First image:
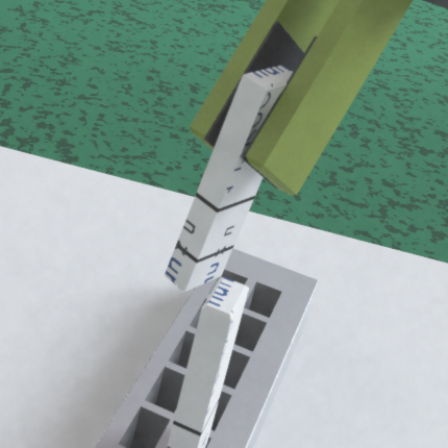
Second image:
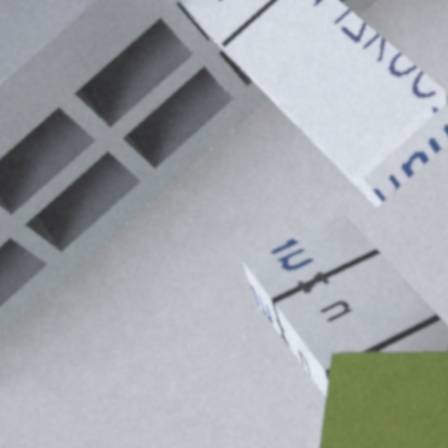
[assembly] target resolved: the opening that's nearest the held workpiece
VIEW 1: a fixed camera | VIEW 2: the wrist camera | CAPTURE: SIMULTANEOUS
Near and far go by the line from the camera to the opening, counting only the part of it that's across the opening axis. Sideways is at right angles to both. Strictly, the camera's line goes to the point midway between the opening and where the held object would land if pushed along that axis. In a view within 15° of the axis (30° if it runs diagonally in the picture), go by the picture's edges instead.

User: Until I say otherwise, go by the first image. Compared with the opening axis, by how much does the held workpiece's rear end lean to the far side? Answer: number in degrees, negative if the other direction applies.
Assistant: -1

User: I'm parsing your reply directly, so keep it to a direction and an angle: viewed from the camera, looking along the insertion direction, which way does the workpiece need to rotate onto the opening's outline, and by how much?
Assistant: counterclockwise 22°

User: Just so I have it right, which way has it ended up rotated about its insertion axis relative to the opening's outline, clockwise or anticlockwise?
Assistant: Clockwise
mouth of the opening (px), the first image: (169, 389)
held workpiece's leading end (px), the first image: (192, 277)
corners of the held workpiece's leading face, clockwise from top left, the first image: (167, 278), (200, 264), (215, 277), (183, 291)
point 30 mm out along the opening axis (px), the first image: (189, 306)
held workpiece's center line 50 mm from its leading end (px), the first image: (252, 129)
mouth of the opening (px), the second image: (179, 118)
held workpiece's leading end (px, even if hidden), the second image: (298, 254)
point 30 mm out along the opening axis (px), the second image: (263, 215)
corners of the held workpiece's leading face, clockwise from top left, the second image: (247, 260), (338, 218), (346, 249), (257, 290)
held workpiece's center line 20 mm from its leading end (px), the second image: (359, 329)
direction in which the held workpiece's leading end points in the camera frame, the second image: [-0.52, -0.52, 0.68]
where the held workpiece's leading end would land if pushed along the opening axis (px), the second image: (183, 122)
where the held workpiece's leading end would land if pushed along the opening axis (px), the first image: (165, 387)
